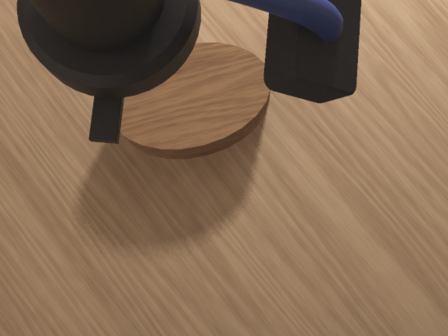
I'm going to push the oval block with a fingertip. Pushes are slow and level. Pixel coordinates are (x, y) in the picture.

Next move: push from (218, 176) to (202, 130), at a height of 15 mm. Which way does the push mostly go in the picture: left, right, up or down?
up

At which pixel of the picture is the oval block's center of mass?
(192, 102)

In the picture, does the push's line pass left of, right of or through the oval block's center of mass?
Through it

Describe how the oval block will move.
It slides along with almost no turn.
